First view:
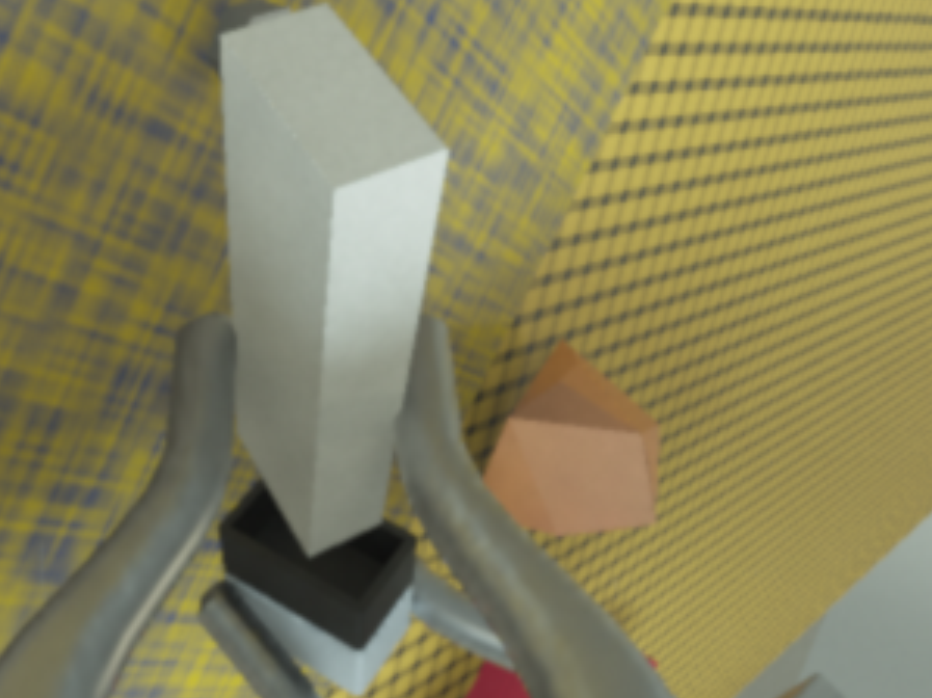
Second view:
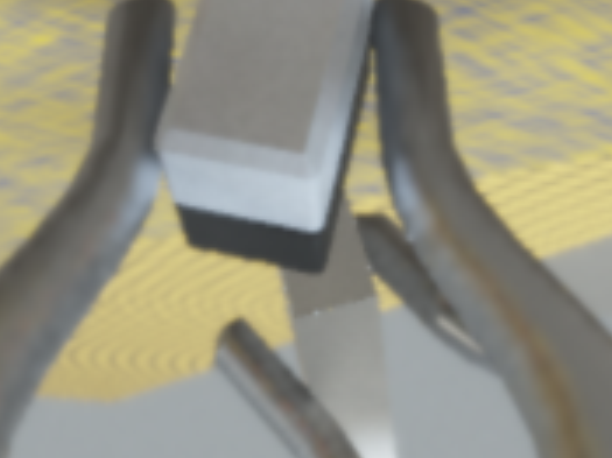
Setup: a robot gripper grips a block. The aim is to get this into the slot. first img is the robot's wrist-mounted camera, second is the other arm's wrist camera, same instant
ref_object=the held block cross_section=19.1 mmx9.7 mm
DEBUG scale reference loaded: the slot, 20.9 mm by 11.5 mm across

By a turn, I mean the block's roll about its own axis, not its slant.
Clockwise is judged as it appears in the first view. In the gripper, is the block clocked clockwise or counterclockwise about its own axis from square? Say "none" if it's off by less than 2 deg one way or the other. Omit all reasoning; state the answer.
Counterclockwise
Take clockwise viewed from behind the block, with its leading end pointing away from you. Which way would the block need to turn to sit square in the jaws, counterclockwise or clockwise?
Clockwise
